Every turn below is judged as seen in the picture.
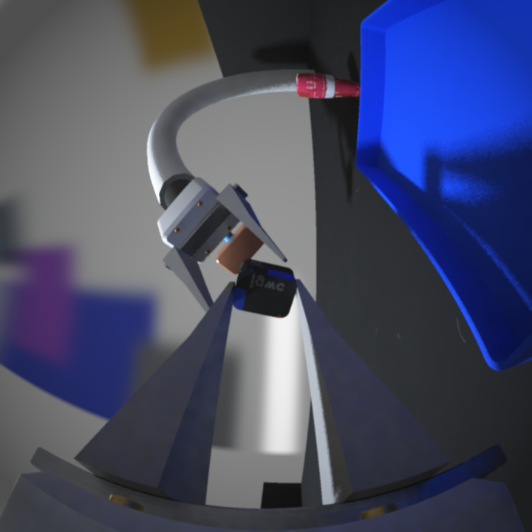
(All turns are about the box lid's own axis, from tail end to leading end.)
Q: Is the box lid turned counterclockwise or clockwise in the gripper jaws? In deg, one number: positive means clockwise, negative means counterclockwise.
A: 16
